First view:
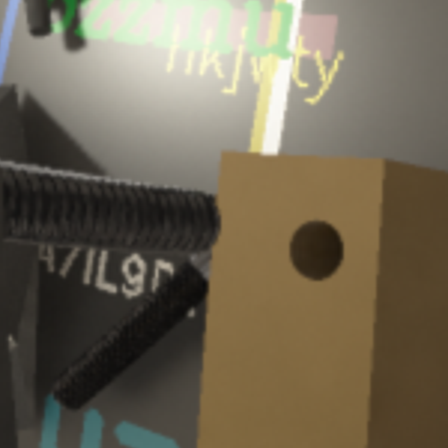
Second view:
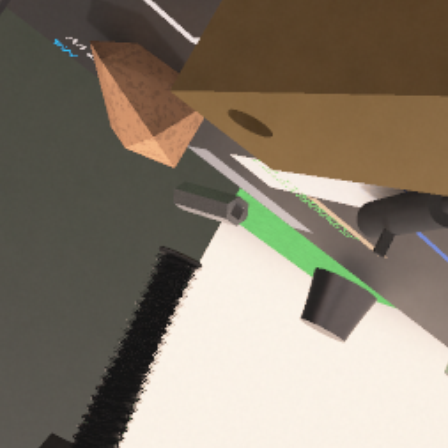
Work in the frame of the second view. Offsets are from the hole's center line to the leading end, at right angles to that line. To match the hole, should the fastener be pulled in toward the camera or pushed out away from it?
Pulled in
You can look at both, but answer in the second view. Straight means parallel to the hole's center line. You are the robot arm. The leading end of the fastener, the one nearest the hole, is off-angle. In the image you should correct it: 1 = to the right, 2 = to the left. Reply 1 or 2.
1
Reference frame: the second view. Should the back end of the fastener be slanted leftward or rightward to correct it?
It should be slanted leftward.
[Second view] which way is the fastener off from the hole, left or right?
right
